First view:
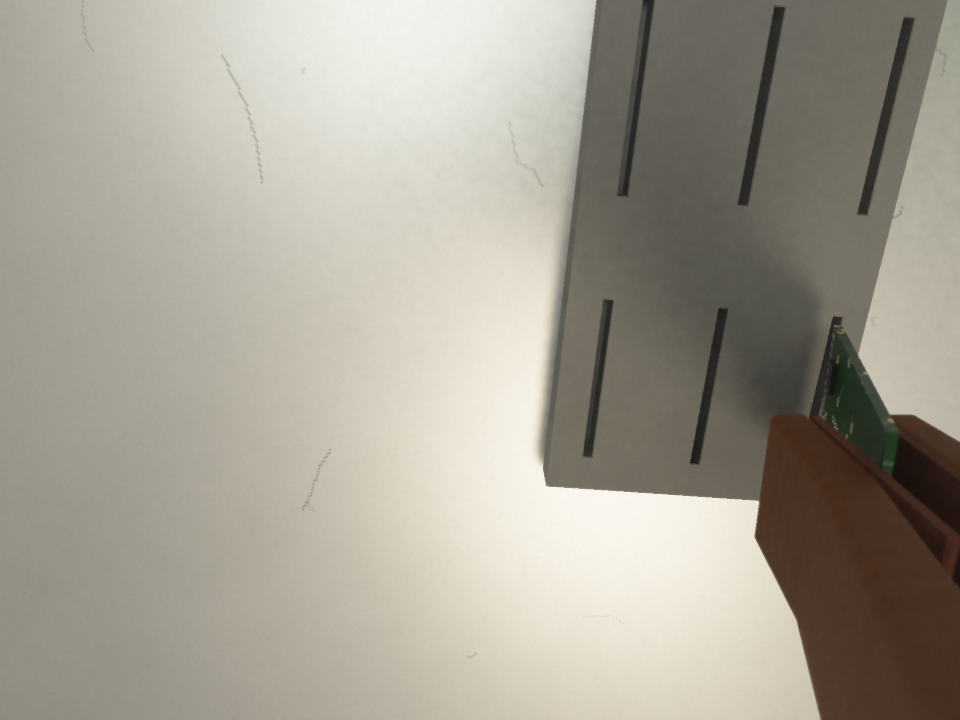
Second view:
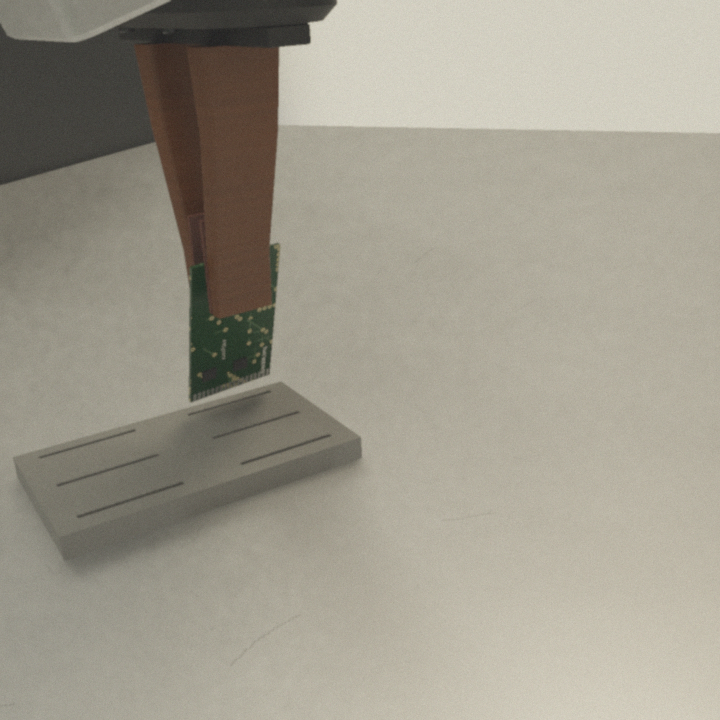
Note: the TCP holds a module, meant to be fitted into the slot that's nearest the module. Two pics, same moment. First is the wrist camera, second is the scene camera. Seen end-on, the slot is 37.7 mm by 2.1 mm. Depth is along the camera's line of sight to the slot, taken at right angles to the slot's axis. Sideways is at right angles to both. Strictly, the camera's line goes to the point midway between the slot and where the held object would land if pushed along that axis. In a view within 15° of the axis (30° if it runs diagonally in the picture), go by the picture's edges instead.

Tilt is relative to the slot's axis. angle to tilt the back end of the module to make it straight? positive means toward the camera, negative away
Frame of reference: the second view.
-19°
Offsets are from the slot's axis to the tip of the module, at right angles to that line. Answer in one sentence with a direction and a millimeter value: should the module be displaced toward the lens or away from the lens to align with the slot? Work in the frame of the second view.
It should be displaced 2 mm away from the lens.
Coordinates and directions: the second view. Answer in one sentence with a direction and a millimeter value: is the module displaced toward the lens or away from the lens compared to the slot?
It is displaced 2 mm toward the lens.
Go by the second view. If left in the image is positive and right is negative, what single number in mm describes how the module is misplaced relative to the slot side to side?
-1 mm
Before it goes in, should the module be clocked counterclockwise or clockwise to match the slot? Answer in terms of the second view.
clockwise
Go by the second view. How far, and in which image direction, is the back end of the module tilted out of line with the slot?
7° to the right
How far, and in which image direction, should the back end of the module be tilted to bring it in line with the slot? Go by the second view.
7° to the left
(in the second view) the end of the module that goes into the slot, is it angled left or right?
left
